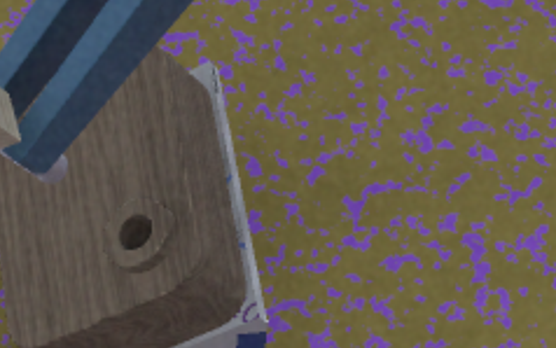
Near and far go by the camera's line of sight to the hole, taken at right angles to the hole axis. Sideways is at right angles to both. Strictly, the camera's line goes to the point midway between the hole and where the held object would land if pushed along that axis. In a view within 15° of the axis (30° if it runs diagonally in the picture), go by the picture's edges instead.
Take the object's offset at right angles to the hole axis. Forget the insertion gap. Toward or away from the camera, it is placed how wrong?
Too far away from the camera
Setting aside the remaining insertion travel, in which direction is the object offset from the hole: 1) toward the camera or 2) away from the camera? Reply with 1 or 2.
2
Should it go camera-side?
Yes.
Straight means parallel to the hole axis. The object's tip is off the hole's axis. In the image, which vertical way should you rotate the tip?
Down
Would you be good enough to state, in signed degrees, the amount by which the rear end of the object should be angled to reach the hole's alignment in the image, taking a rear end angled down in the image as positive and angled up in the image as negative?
-2°
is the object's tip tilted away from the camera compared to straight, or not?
yes
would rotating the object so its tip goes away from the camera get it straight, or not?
no
